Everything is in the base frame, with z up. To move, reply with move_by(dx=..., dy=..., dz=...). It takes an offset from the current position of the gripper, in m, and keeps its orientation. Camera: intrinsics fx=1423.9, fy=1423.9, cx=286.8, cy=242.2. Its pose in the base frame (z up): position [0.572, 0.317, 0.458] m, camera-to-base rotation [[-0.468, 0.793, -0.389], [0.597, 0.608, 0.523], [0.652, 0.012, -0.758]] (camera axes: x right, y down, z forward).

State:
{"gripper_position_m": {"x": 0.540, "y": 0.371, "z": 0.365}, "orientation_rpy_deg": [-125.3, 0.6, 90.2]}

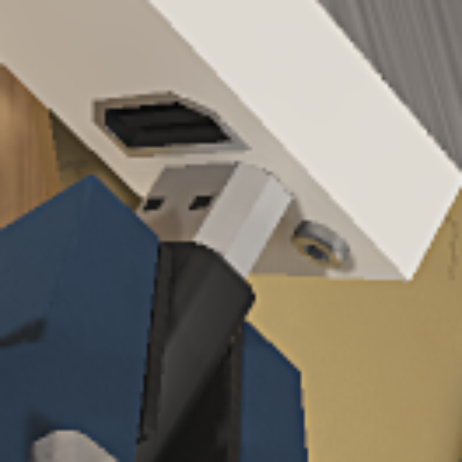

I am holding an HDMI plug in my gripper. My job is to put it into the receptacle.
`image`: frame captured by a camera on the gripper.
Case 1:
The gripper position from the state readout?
{"x": 0.540, "y": 0.371, "z": 0.365}
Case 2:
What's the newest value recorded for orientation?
[-125.3, 0.6, 90.2]
